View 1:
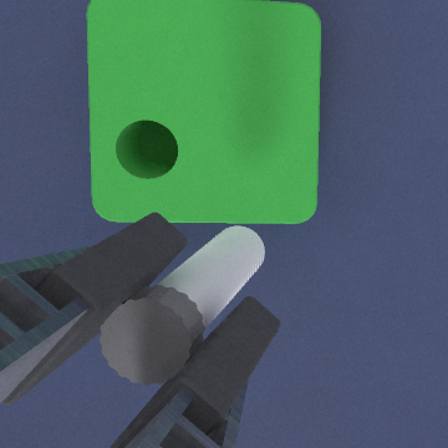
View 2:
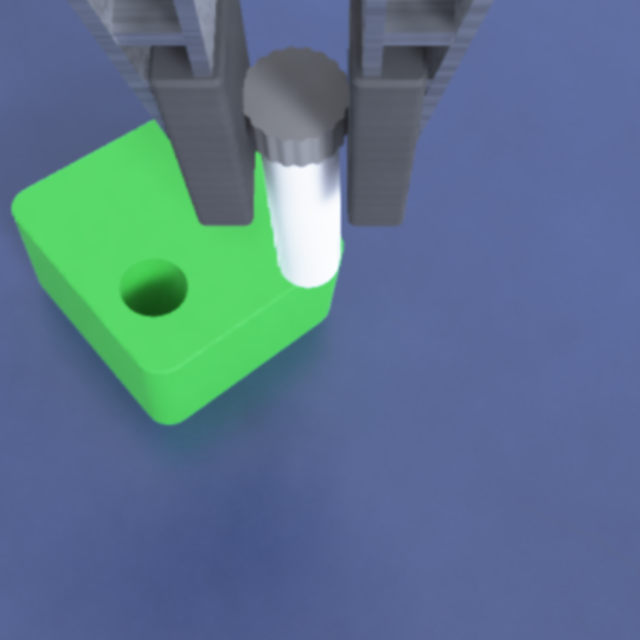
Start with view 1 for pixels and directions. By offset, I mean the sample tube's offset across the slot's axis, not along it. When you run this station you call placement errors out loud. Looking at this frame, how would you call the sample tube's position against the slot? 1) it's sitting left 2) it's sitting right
2
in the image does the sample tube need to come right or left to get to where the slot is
left
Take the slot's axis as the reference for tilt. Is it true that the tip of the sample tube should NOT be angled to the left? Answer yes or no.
no
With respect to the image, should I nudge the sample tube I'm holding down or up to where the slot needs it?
up
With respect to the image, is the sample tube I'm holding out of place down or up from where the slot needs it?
down
